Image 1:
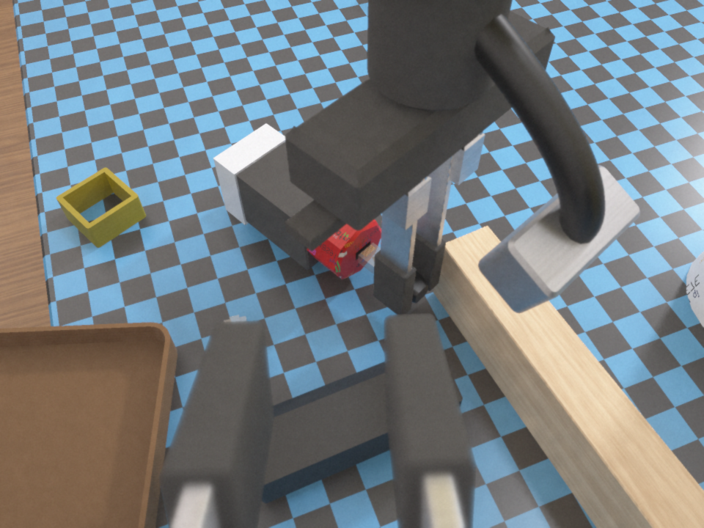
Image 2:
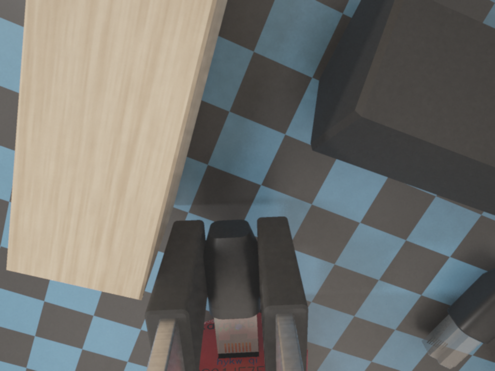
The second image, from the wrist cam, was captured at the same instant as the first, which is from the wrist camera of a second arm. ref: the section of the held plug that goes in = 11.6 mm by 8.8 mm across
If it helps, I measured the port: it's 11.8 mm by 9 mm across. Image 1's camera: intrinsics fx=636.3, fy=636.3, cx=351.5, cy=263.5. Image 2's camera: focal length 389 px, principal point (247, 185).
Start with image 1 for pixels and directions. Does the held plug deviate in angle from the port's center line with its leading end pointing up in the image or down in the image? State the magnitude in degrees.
0°

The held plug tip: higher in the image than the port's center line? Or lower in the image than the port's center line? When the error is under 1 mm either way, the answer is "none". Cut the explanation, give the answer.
none

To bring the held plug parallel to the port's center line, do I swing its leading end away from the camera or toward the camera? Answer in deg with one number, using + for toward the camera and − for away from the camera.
0

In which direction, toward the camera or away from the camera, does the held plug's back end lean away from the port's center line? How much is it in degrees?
0°

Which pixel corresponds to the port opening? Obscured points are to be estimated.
(363, 250)

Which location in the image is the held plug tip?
(365, 252)

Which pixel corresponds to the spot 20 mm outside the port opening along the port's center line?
(391, 271)

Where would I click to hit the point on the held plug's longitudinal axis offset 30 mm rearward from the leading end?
(408, 284)

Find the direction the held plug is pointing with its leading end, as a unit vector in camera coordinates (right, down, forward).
[-0.73, -0.55, 0.41]

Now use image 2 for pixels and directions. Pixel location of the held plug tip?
(238, 344)

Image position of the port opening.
(238, 348)

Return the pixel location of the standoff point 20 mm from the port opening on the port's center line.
(234, 294)

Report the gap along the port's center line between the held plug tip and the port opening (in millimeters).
2 mm

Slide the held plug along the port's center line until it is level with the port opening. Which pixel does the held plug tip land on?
(238, 348)

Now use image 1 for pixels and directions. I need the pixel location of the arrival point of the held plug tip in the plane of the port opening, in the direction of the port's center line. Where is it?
(363, 250)
